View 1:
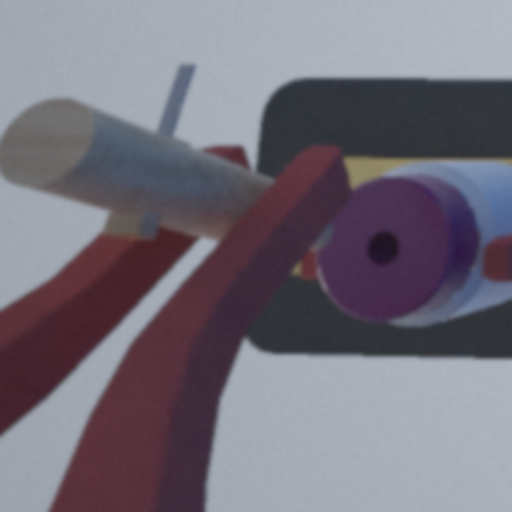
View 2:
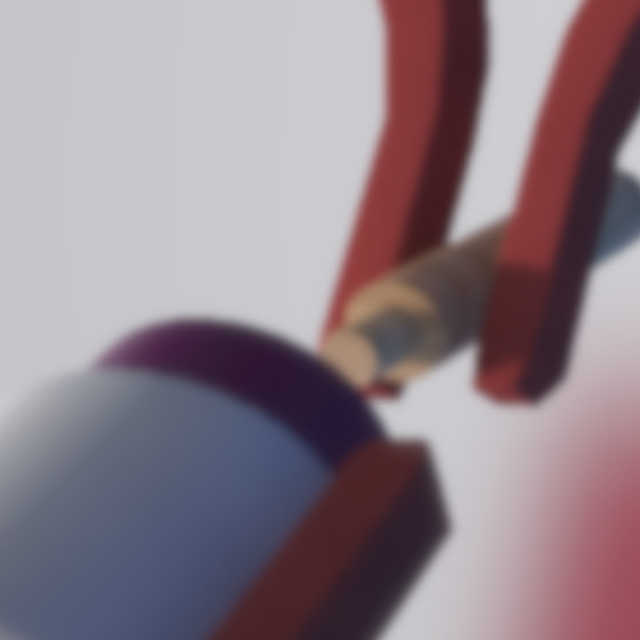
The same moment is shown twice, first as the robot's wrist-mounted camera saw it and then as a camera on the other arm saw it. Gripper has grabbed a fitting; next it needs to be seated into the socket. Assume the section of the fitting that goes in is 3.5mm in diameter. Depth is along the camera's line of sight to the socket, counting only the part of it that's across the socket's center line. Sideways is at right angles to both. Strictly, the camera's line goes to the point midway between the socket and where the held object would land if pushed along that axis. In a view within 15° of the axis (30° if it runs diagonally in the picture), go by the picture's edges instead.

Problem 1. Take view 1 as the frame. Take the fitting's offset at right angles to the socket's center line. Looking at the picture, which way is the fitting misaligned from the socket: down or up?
Up
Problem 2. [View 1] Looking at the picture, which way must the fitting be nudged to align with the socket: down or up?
Down
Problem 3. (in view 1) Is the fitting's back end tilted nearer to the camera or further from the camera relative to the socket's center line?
nearer
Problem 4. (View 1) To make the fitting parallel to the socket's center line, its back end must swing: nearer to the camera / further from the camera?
further
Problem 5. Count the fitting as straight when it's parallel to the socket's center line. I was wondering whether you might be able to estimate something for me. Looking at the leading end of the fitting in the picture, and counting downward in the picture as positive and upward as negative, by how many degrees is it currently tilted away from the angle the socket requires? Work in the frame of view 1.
+14.0°
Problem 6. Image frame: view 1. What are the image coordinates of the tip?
x=315, y=233
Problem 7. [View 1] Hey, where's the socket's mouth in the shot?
x=383, y=248
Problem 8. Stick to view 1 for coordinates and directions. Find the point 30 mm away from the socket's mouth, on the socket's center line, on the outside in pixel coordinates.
x=161, y=282
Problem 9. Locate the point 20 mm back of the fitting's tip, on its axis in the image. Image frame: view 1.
x=180, y=187
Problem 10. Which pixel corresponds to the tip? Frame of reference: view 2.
x=348, y=359
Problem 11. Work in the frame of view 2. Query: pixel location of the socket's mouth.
x=246, y=441
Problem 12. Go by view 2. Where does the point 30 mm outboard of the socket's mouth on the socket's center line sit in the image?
x=487, y=163
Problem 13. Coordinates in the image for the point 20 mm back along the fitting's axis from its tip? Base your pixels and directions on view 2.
x=522, y=259
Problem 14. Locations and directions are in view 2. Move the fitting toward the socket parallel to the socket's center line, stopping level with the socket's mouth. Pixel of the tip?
x=248, y=477
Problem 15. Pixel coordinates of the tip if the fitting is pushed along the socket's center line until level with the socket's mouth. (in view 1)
x=380, y=226
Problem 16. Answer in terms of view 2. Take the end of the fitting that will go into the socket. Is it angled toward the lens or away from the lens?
Toward the lens
